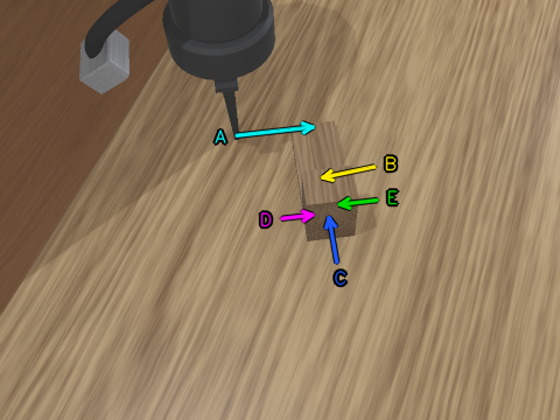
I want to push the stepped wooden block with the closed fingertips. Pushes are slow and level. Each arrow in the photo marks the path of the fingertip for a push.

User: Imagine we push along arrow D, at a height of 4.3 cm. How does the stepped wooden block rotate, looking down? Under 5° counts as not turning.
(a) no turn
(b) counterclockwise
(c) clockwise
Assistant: b
